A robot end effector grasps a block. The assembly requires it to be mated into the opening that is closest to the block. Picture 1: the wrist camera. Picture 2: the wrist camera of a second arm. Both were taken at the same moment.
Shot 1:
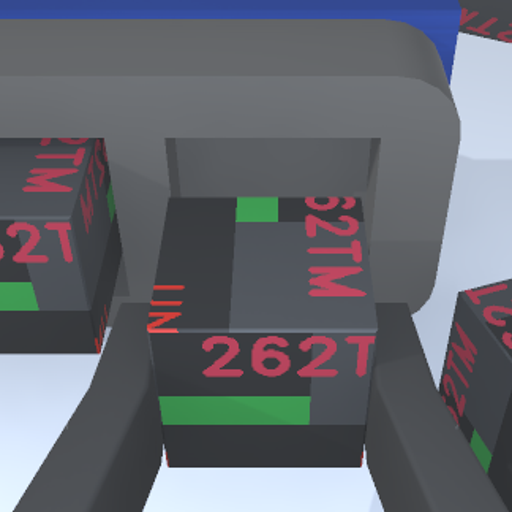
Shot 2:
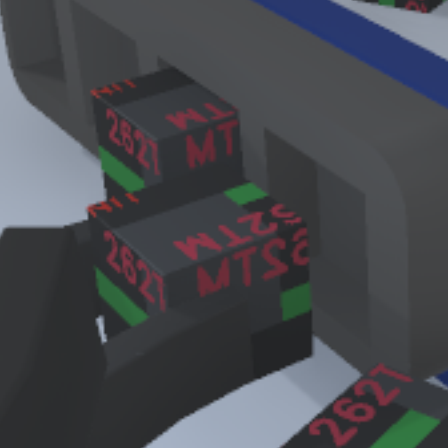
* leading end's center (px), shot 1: (265, 269)
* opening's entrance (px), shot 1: (273, 223)
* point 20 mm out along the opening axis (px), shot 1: (272, 300)
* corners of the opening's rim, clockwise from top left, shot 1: (164, 138), (381, 138), (365, 296), (181, 296)
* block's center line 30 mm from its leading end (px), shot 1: (263, 405)
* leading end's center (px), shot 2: (268, 257)
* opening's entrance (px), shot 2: (316, 236)
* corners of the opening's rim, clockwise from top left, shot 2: (263, 126), (364, 193), (370, 348), (274, 272)
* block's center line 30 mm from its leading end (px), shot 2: (132, 308)
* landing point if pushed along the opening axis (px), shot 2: (313, 240)
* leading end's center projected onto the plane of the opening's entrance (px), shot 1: (266, 230)

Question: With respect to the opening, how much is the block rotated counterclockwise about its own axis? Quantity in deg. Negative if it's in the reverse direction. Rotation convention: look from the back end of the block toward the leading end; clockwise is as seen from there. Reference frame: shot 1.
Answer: 0

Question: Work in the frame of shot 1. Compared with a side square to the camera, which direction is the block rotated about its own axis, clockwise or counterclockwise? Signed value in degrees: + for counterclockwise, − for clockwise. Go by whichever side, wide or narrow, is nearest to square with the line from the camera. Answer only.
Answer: 1

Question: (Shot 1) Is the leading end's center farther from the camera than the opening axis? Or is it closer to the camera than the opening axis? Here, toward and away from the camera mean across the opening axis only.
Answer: farther

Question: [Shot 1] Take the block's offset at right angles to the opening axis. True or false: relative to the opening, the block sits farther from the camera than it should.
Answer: True

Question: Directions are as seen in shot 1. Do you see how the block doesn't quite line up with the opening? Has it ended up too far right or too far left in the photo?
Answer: It's ended up too far left.

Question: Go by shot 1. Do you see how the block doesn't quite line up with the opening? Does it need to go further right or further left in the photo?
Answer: It needs to go further right.

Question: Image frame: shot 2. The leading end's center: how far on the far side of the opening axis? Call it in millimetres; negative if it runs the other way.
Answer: 1.9

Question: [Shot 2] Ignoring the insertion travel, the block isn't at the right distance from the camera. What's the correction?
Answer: Bring it closer to the camera.
